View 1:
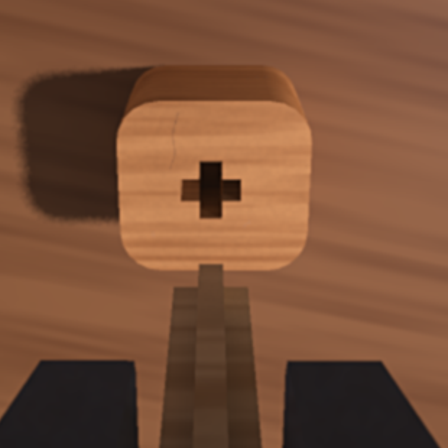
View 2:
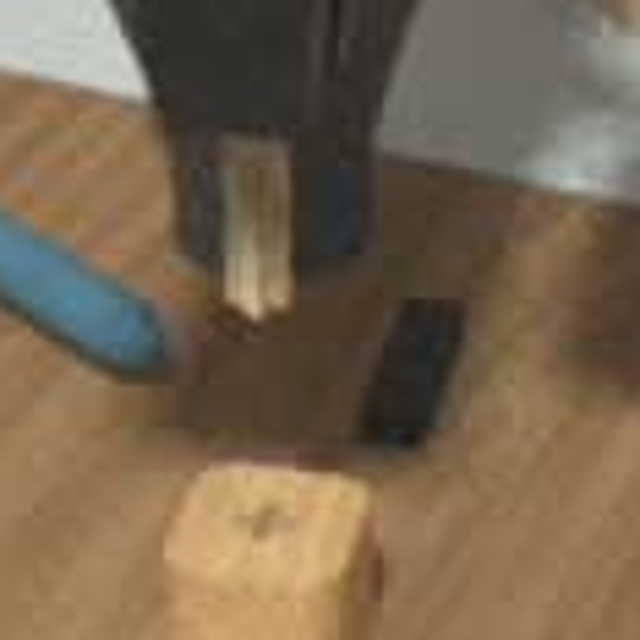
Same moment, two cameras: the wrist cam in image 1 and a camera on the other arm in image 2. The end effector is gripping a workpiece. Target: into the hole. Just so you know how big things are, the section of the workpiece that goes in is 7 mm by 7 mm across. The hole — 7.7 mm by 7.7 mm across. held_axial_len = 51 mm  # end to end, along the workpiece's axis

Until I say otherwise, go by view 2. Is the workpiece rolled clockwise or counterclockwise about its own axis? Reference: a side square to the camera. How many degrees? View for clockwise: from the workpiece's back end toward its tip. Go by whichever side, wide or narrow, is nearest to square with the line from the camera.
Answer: Unclear from this view: probably between 25 degrees clockwise and 14 degrees counterclockwise. I'd look again from closer, or from another side.
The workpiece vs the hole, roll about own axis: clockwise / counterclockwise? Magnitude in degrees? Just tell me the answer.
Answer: 0 degrees
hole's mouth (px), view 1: [210, 190]
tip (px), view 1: [210, 297]
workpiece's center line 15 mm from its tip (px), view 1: [210, 379]
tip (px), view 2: [259, 300]
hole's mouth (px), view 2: [268, 521]
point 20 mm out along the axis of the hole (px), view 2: [262, 384]
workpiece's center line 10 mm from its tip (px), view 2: [257, 223]
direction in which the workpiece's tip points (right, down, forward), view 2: [0.00, 0.75, 0.67]
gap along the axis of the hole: 31 mm
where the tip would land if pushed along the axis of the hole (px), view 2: [268, 521]
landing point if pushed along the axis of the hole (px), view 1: [210, 189]
